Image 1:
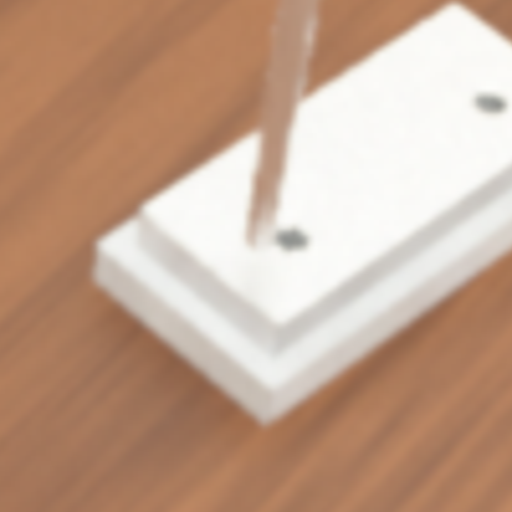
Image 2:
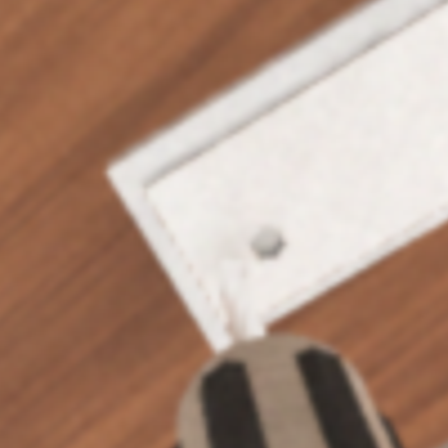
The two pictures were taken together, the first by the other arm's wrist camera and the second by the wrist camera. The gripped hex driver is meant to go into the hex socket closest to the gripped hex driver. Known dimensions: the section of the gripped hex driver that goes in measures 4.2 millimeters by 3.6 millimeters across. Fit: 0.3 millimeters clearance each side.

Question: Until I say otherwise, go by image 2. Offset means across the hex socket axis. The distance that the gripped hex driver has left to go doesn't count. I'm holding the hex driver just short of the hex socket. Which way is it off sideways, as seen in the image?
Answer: Left.
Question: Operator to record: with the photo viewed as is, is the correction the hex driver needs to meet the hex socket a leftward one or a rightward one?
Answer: Rightward
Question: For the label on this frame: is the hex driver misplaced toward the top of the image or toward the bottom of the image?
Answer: Bottom
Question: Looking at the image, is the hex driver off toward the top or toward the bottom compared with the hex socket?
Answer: It's off toward the bottom of the image.
